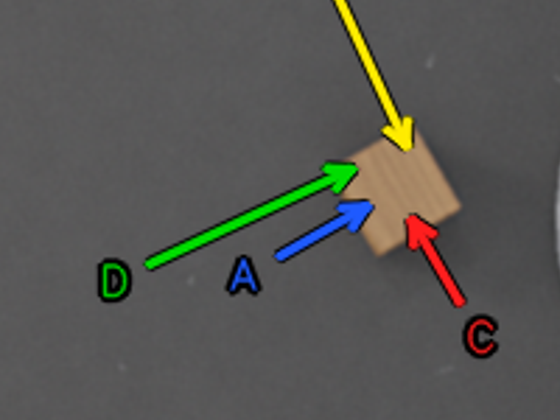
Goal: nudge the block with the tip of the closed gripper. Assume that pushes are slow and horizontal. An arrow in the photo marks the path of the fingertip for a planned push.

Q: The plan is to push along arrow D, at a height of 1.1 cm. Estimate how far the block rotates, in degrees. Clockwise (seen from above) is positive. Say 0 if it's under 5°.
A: 29

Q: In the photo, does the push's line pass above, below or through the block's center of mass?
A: Above it

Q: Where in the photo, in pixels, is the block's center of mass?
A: (394, 191)

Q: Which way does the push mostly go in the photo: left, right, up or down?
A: right
